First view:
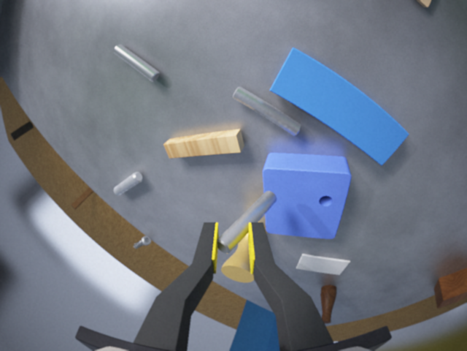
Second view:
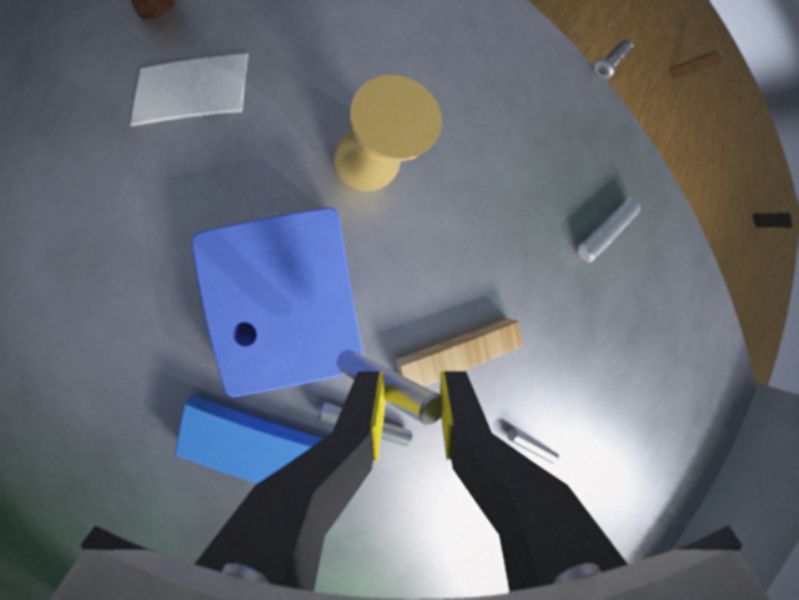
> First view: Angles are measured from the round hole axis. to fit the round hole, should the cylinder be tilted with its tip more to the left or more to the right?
left
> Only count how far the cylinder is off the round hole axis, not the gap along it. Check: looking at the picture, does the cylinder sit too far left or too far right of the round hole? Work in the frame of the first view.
Too far left
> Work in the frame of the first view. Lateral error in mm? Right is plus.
-38 mm
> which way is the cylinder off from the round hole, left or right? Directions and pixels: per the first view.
left
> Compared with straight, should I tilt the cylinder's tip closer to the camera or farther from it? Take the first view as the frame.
Closer to the camera.
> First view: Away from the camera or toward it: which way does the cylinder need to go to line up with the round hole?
away
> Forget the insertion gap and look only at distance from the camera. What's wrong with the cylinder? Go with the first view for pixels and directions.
Too close to the camera.
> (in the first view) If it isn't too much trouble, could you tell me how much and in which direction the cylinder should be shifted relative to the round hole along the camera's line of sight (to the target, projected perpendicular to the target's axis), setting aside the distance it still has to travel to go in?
15 mm away from the camera
